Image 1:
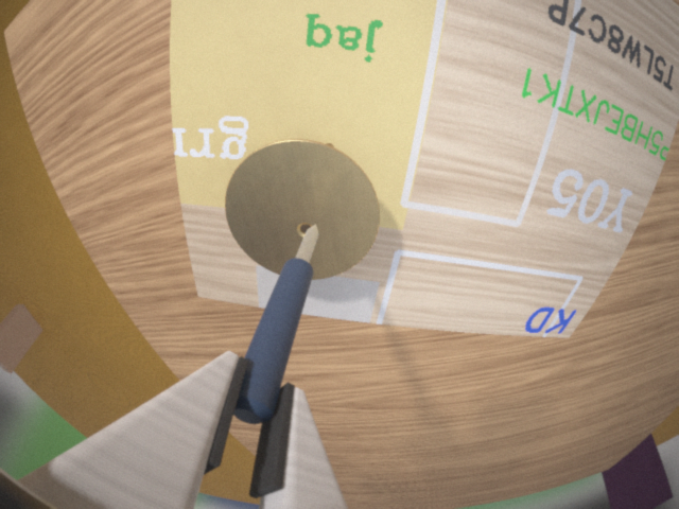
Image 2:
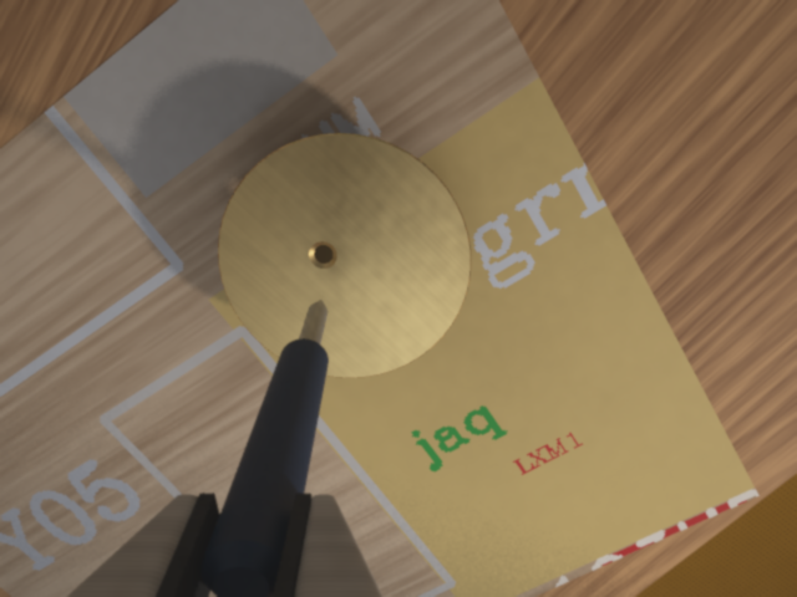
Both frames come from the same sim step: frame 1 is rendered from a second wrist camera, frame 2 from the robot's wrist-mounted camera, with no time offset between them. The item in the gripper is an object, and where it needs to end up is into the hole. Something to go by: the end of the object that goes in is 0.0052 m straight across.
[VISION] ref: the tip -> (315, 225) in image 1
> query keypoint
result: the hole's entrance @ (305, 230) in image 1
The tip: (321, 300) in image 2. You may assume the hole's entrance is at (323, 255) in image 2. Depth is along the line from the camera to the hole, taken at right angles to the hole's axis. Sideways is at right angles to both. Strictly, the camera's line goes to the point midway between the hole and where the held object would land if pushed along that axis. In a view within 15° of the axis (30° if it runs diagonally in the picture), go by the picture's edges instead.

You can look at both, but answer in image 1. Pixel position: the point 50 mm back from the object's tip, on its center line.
(287, 299)
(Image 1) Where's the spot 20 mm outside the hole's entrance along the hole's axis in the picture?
(297, 254)
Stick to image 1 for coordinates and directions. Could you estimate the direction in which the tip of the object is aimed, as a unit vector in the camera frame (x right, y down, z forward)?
[0.11, -0.52, 0.85]
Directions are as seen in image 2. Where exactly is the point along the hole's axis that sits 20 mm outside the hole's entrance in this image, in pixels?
(310, 276)
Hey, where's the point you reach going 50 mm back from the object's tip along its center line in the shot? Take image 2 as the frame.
(293, 398)
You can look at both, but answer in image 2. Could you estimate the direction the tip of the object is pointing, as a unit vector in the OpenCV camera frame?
[-0.04, -0.37, 0.93]
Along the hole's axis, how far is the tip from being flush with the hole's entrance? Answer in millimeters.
9.4 mm
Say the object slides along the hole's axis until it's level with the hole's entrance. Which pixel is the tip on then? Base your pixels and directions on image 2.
(326, 289)
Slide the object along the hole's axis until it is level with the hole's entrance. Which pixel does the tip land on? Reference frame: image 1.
(318, 214)
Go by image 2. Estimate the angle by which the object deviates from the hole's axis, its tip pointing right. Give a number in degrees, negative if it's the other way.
-3
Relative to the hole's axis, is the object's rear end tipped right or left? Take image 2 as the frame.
Right
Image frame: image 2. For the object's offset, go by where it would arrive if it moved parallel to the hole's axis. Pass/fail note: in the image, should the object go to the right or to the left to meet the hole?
To the left
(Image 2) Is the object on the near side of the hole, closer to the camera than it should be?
No
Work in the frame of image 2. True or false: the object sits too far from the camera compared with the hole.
True
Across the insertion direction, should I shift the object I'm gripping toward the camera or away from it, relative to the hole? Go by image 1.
I should shift it away from the camera.
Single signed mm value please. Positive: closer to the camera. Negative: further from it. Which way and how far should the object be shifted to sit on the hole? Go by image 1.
-10.0
